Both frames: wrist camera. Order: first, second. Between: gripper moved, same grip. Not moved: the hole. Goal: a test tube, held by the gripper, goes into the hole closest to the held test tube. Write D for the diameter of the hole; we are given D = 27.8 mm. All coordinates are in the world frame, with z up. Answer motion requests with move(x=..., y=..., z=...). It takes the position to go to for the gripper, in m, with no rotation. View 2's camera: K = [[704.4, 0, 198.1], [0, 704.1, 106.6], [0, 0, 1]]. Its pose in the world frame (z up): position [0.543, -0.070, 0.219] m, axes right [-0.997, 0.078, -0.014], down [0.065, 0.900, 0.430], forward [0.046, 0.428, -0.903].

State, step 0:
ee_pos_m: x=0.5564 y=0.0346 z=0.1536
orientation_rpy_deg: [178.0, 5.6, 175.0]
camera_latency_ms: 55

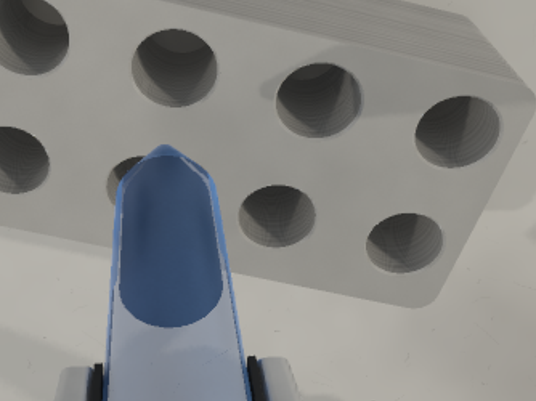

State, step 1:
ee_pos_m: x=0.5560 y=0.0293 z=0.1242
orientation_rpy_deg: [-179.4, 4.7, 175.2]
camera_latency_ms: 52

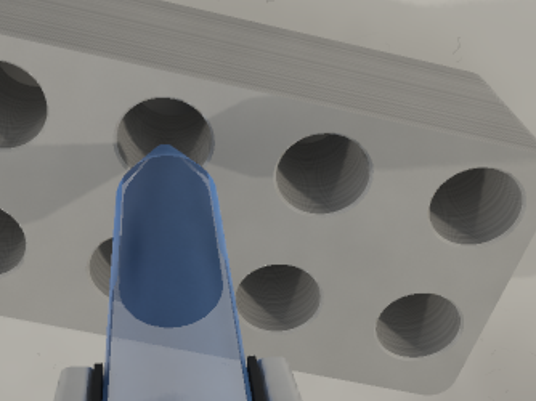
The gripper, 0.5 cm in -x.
move(x=0.5510, y=0.0293, z=0.1242)
